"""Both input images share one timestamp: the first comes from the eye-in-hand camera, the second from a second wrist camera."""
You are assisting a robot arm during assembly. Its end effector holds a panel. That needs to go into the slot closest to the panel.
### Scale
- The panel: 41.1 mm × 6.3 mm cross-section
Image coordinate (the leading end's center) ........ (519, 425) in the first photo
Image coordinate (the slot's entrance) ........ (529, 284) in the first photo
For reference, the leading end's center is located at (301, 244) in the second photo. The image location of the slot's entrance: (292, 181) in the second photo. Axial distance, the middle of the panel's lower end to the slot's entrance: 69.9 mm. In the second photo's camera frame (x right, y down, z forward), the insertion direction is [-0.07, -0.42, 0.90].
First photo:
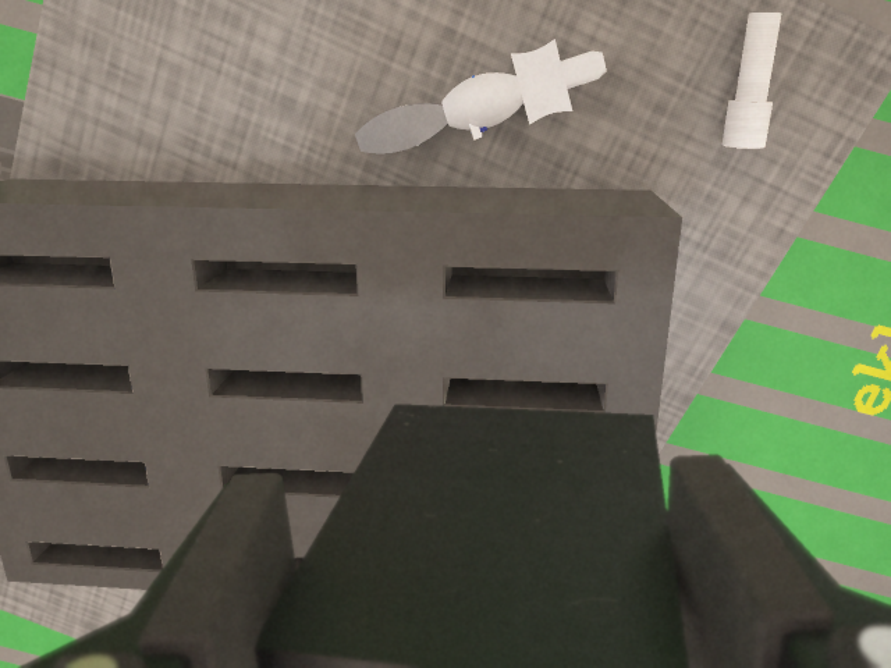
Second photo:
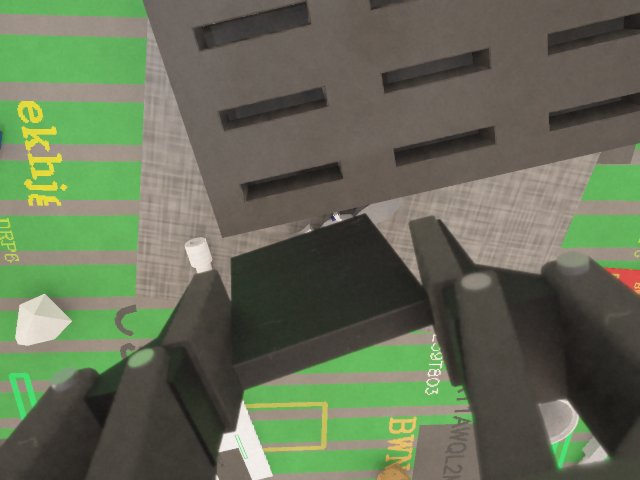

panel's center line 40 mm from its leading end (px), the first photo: (480, 603)
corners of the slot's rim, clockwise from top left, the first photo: (445, 267), (616, 271), (613, 302), (444, 297)
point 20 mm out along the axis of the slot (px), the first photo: (531, 309)
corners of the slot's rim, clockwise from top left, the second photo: (240, 184), (339, 161), (343, 179), (245, 201)
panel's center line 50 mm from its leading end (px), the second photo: (334, 337)
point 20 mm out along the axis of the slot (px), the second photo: (292, 198)
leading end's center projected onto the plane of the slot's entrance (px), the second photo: (296, 173)
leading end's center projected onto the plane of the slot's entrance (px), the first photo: (517, 296)
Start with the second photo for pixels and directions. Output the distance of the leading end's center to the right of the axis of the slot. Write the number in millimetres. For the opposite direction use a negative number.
2.2
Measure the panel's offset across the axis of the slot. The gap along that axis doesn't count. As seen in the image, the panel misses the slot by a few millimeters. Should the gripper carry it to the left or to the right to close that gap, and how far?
To the left, 2.2 mm
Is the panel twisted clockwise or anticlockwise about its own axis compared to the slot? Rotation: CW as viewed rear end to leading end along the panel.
anticlockwise
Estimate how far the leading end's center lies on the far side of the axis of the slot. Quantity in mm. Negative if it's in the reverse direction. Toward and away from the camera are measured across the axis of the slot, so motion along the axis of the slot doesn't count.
-3.7
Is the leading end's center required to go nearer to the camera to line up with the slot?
no
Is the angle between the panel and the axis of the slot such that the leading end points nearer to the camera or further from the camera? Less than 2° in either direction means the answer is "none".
further
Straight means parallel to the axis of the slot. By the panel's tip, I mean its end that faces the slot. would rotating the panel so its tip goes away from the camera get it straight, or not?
no
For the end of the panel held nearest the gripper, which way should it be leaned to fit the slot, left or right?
left
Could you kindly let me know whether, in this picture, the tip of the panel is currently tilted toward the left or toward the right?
The tip is tilted toward the left.
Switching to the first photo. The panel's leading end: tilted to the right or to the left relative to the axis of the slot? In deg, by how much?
right, 7°
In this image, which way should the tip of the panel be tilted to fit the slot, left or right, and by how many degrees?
Left, 7 degrees
